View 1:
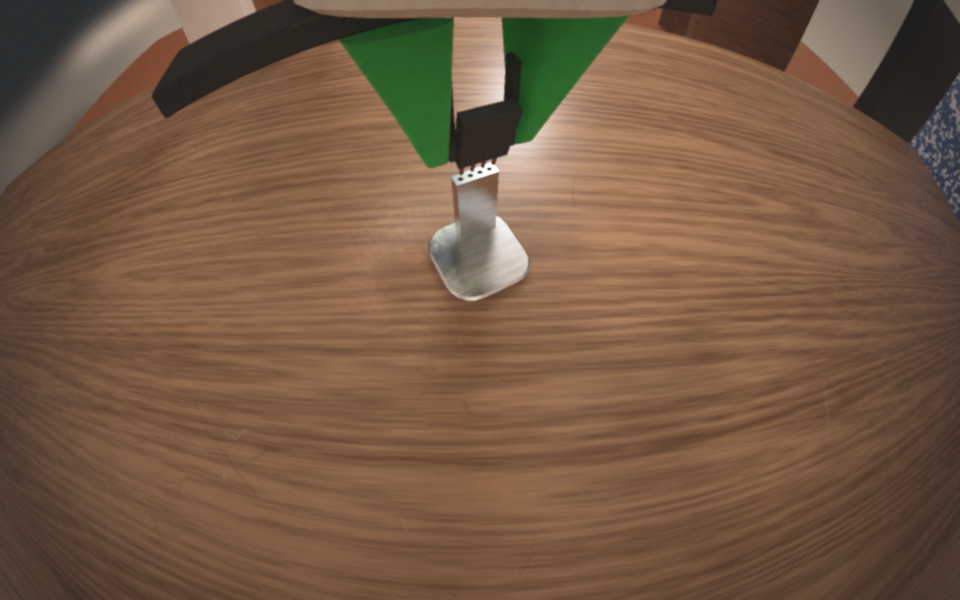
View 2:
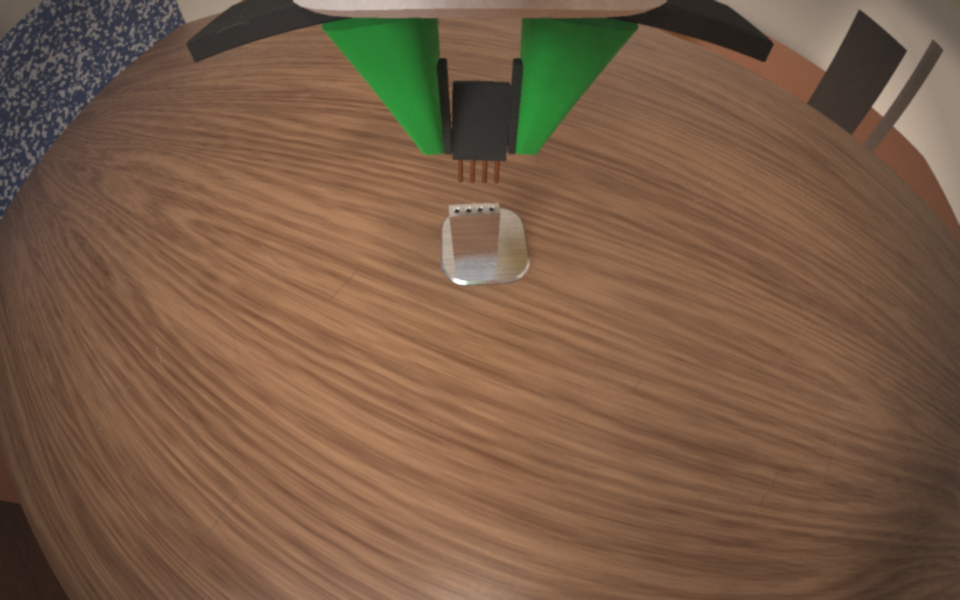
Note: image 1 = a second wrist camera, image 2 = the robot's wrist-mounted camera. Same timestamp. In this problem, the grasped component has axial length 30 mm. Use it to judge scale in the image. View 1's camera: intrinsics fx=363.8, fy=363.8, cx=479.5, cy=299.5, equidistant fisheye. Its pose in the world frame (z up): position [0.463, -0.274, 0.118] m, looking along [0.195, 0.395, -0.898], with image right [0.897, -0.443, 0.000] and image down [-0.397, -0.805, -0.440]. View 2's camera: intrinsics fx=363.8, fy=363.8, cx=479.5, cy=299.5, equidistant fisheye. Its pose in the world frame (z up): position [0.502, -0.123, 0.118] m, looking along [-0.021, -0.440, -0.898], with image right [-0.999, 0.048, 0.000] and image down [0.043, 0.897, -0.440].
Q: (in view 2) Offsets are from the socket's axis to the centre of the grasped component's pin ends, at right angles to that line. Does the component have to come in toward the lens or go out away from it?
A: in

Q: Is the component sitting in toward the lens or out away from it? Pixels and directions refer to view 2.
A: out

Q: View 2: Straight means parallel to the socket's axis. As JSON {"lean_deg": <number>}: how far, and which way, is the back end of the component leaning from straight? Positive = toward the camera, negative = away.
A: {"lean_deg": -20.0}

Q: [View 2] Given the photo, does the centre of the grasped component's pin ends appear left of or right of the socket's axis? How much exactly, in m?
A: Right, 0.001 m

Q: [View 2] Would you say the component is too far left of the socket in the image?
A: No

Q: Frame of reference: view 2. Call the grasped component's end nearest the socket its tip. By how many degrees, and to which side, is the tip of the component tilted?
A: 2.1° to the left
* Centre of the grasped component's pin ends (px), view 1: (477, 168)
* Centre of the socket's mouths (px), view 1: (475, 173)
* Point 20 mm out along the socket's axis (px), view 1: (474, 125)
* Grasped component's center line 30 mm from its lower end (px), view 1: (490, 110)
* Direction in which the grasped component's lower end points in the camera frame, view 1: [-0.11, 0.12, 0.99]
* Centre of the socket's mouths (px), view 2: (474, 209)
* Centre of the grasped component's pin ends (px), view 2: (478, 182)
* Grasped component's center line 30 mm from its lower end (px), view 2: (481, 82)
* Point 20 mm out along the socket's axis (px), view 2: (473, 160)
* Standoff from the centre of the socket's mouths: 0.007 m
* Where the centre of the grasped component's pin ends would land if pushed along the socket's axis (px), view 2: (478, 197)
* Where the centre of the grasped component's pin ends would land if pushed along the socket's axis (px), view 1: (477, 184)

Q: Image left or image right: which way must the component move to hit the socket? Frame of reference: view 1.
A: Image left

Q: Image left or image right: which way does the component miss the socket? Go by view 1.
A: Image right

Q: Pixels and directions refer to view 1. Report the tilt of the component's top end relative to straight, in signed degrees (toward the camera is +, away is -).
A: +19.3°
